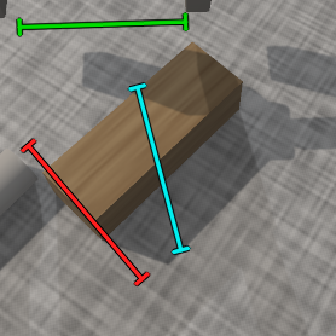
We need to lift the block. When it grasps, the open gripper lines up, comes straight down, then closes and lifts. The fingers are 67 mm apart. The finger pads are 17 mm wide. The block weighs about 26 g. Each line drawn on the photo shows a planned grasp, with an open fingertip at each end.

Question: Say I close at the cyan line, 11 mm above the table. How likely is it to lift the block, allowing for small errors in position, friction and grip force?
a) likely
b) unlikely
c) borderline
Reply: a
